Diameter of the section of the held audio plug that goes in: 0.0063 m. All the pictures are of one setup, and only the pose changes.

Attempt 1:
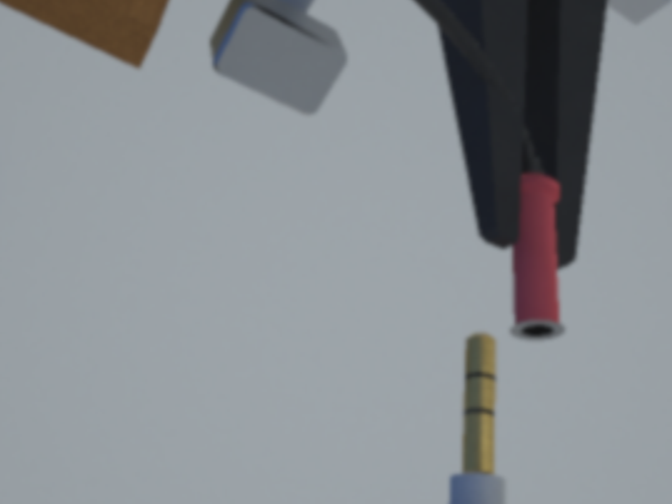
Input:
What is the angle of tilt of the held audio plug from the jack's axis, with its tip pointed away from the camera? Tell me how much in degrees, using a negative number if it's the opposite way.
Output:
0

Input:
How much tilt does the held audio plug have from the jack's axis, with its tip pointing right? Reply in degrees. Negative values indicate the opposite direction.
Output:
2

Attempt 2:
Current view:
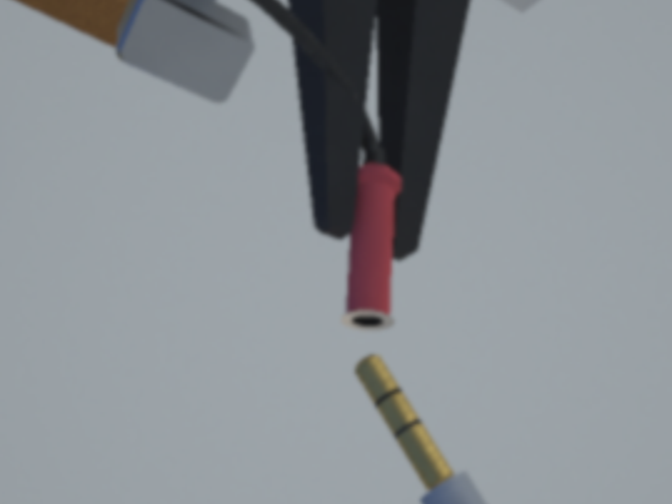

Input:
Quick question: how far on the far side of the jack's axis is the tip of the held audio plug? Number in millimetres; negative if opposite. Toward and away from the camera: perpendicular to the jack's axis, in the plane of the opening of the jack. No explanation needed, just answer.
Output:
0

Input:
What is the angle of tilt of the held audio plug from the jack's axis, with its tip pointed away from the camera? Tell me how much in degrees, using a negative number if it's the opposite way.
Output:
1

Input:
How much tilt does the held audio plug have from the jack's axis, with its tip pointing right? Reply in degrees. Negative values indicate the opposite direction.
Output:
-33

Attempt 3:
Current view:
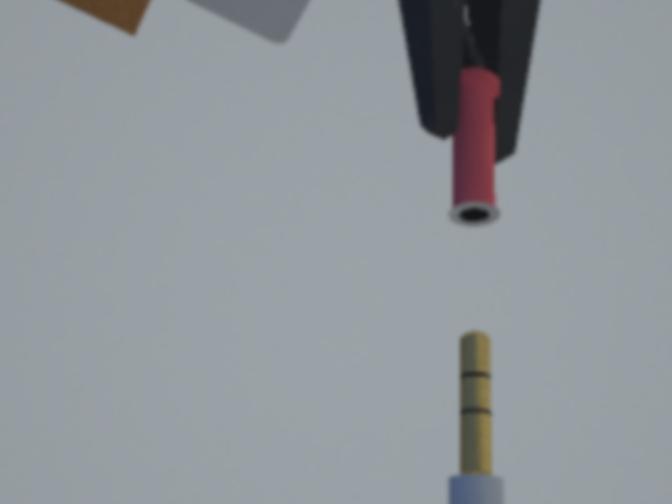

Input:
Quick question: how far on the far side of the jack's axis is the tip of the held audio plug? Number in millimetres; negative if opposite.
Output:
0

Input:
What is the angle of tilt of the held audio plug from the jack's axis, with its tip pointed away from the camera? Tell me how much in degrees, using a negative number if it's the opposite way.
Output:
0

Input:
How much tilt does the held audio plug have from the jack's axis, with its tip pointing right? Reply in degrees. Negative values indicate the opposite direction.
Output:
0

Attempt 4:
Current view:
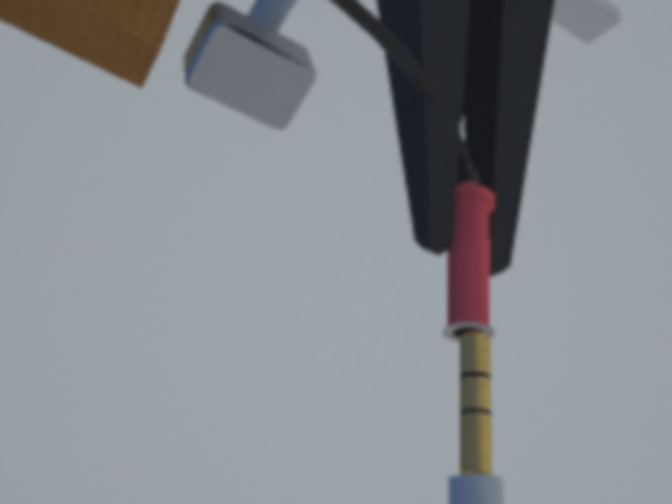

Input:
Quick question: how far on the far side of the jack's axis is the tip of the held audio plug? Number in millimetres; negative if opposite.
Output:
-7

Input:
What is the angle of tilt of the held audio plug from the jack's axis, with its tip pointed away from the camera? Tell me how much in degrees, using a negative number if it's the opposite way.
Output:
-3

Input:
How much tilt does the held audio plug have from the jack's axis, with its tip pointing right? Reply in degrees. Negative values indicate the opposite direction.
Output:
0

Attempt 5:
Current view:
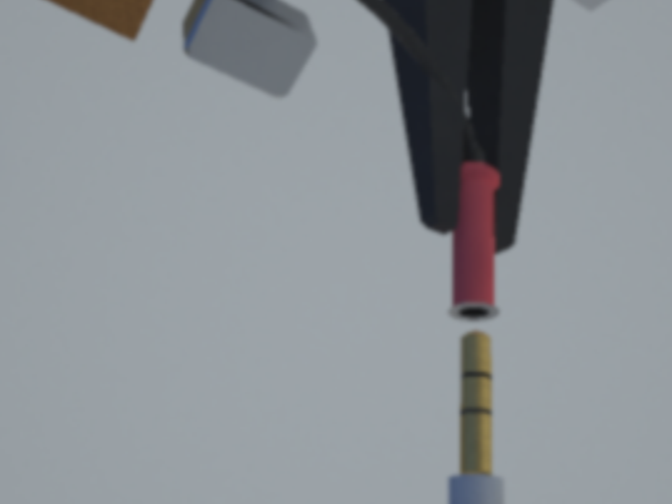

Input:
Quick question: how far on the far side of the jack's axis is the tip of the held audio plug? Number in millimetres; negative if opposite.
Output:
-9

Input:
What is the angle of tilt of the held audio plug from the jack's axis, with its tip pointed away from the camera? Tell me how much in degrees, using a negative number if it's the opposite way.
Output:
0

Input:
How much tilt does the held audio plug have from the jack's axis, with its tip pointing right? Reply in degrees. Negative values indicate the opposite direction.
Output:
0

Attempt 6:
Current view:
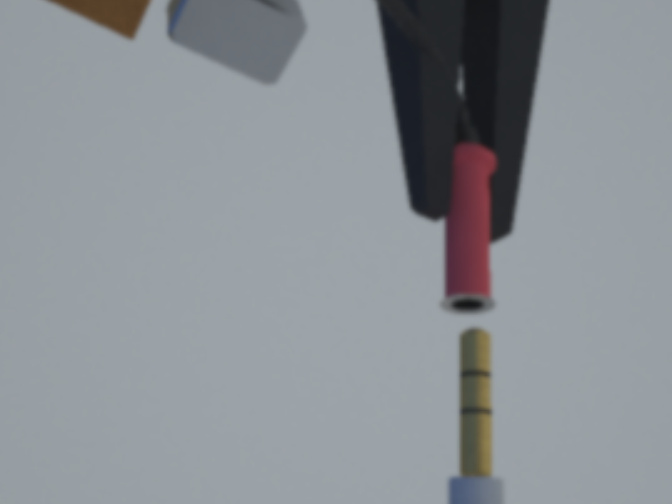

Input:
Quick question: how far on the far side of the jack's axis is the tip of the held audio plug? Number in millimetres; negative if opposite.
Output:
1

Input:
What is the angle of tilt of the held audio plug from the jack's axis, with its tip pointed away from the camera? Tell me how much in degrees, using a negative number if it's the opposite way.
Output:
-4

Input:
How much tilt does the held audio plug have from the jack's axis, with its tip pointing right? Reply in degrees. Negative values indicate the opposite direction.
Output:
0

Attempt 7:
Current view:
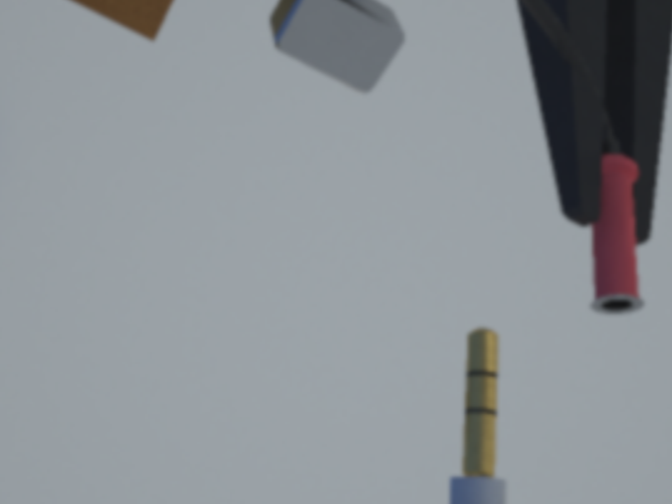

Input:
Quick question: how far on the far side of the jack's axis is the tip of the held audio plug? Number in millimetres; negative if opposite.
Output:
-17

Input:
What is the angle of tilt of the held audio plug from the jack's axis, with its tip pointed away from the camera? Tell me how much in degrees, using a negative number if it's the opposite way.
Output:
-4

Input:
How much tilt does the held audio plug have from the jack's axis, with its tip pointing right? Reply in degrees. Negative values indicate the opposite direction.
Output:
2

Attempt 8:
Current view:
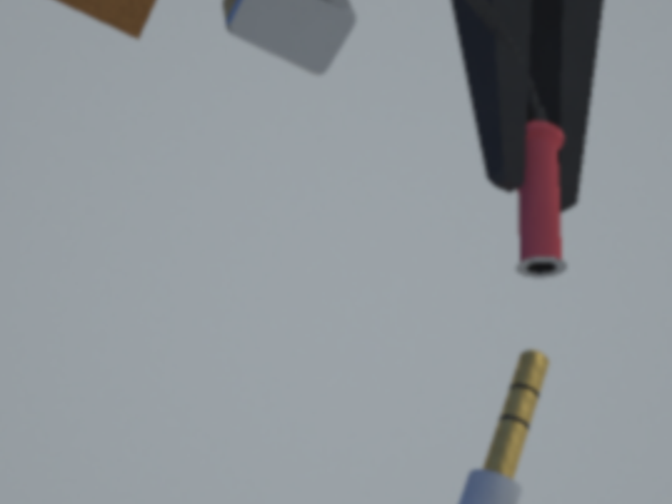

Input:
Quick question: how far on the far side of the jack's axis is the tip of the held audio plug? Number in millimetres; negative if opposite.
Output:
-3

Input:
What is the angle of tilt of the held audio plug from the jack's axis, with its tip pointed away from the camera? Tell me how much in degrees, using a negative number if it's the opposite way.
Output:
12

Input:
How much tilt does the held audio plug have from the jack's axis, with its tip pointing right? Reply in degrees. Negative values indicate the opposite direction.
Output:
17
